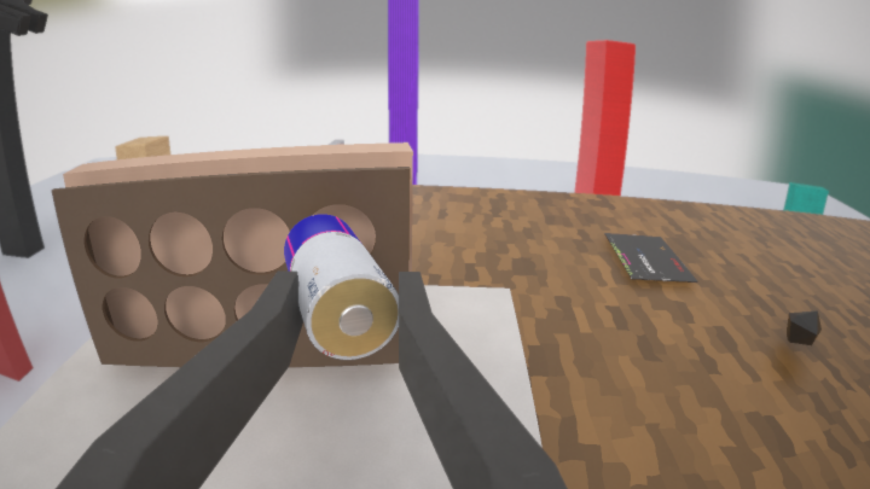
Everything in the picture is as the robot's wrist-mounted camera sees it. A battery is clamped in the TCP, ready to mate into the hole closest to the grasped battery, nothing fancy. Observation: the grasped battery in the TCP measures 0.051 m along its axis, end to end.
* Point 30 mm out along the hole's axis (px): (337, 274)
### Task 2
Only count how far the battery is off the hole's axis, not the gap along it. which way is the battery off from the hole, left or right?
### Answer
left
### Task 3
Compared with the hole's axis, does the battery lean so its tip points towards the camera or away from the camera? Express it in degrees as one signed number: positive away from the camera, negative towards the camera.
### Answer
+3
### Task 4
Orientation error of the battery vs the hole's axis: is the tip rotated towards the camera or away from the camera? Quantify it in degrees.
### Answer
Away, 3°
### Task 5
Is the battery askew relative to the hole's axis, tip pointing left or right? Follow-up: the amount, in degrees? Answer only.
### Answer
Left, 13°
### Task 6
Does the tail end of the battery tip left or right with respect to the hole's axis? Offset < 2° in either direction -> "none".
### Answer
Right
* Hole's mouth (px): (339, 239)
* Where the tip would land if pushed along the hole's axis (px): (322, 233)
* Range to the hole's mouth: 18.1 cm
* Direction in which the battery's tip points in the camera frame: [-0.33, -0.35, 0.88]
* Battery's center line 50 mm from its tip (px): (355, 319)
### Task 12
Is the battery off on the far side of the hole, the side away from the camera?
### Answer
No
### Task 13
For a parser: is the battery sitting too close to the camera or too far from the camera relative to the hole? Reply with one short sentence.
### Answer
It is too close to the camera.
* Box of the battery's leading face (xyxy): [283, 213, 355, 282]
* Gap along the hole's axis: 14.4 mm
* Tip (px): (320, 249)
